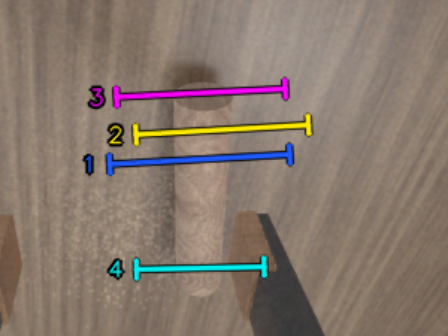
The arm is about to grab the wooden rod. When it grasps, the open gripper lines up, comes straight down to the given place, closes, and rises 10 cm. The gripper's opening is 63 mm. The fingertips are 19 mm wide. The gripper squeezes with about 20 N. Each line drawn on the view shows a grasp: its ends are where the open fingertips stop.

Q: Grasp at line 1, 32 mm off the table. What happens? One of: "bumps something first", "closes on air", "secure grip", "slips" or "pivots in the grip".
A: closes on air
